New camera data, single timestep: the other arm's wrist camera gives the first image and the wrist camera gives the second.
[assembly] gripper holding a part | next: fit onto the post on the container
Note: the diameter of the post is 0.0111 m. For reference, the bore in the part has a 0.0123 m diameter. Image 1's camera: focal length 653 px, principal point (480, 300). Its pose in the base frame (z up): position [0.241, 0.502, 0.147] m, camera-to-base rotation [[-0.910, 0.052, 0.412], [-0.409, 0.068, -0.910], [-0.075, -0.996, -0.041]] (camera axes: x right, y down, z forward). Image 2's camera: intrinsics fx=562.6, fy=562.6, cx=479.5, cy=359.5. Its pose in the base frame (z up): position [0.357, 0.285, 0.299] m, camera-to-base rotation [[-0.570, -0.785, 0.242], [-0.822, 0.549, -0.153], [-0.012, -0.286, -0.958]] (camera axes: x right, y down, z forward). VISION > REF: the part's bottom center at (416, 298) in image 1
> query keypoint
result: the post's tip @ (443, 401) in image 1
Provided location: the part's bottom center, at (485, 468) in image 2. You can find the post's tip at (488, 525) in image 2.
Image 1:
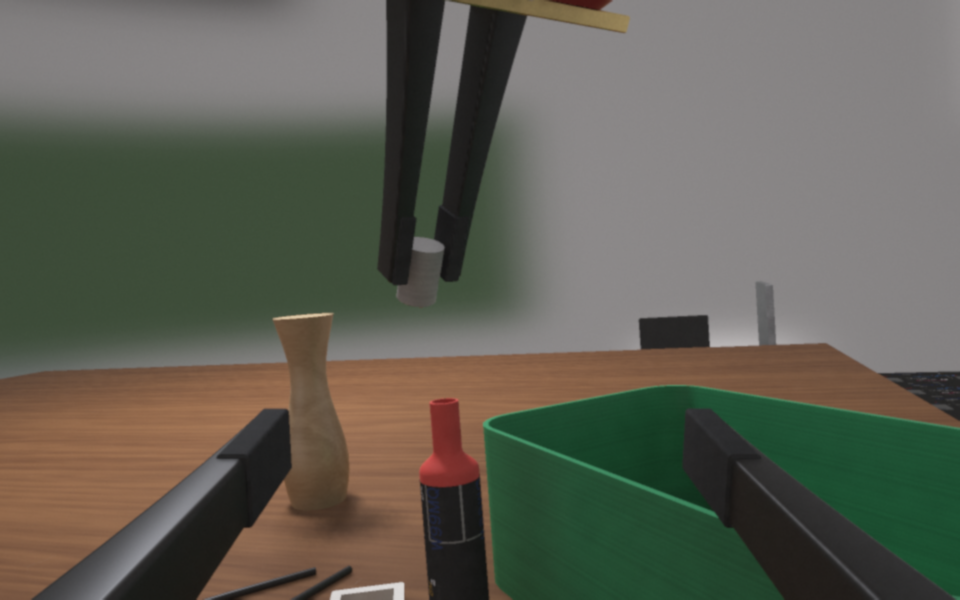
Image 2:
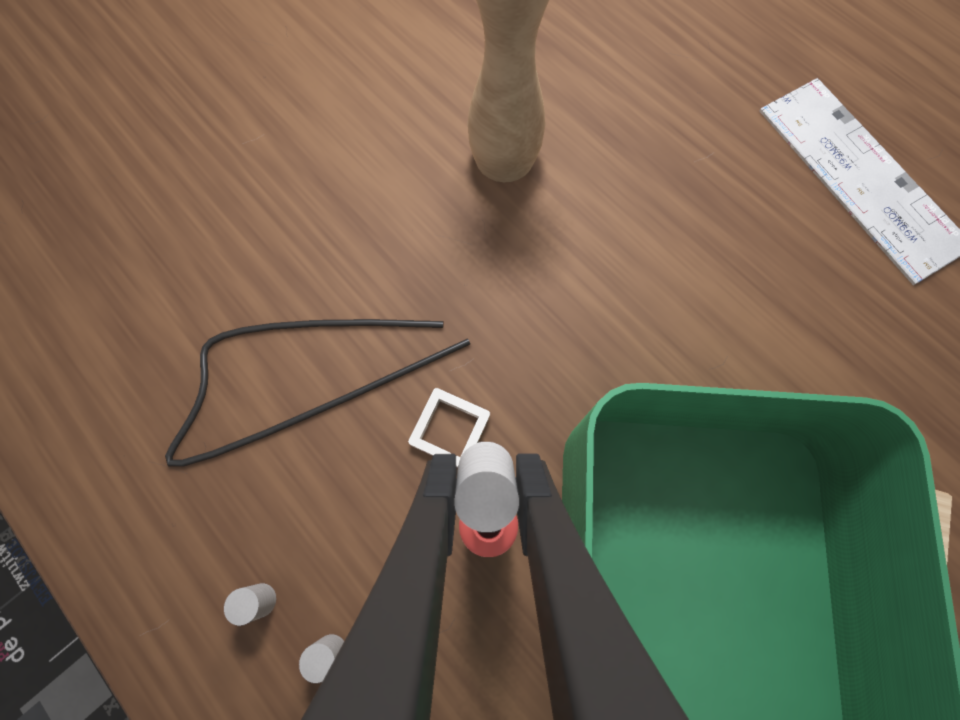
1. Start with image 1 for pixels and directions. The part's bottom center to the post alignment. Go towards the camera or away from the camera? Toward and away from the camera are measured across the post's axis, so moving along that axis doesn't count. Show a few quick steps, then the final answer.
Bottom at (416, 298), post at (443, 401)
Gap along the axis ≈ 39.1 mm
Pushed straight on, it lands at (423, 396)
Its miss has a component of 6.4 px away from the camera
Scale that way ≈ 0.48 px/mm
Offset = 6.4 / 0.48 = 13.3 mm
Answer: towards
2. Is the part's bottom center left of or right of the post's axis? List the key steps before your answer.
Bottom at (416, 298), post at (443, 401)
Gap along the axis ≈ 39.1 mm
Pushed straight on, it lands at (423, 396)
Its miss has a component of 19.6 px left
Scale that way ≈ 2.58 px/mm
Offset = 19.6 / 2.58 = 7.6 mm
Answer: left
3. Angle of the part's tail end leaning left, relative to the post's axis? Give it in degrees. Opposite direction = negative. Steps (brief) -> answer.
Bottom at (416, 298)
20 mm back along its center line: (422, 251)
If it were straight, that would be at (412, 248)
The difference has a component of 10.6 px right
At about 2.58 px/mm, that's 10.6 / 2.58 = 4.1 mm
Its tail end leans asin(4.1 / 20) = 12° that way, so its bottom points left
Answer: -12
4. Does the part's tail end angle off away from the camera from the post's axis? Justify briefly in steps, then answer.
If it were straight, the part would be seen about 88° from end-on
It's seen about 65° from end-on
Its tail end leans 88 - 65 = 23° towards the camera, so its bottom points away from the camera
Answer: no
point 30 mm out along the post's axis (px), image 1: (437, 322)
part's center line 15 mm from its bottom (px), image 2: (486, 489)
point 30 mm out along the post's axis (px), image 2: (489, 525)
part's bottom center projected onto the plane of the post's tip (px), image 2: (486, 479)
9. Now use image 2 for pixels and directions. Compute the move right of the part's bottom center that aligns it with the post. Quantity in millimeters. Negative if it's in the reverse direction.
0.9
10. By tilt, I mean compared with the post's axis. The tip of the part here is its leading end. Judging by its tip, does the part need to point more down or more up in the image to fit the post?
down
